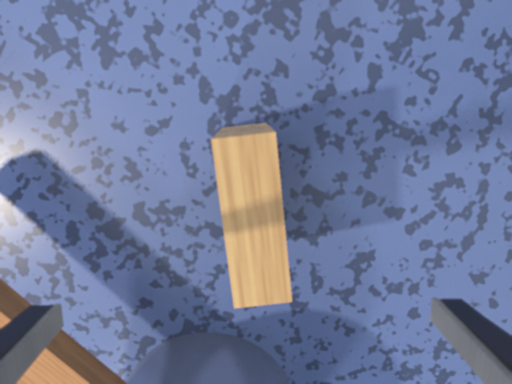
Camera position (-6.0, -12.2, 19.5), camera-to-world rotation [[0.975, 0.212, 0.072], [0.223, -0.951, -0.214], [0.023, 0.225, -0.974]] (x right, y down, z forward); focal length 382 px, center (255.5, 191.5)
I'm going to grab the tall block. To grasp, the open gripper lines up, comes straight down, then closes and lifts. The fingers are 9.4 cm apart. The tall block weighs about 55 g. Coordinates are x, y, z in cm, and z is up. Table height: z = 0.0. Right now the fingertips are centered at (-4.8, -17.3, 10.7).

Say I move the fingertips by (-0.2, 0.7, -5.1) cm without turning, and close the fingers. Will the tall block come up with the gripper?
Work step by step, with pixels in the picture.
Open fingertips: (124, 224) and (370, 221)
Their height above the table: 5.6 cm
Way in: clear.
The fingers overlap it by 0.9 cm from their tips.
Width at the pads: 2.2 cm
Once gripped, the pads press on it about 5° from head-on.
Weight: about 55 g
Center of mass: (252, 202), 0.2 cm horizontally from the middle of where it's gripped
The pads can hold that.
Answer: Yes.
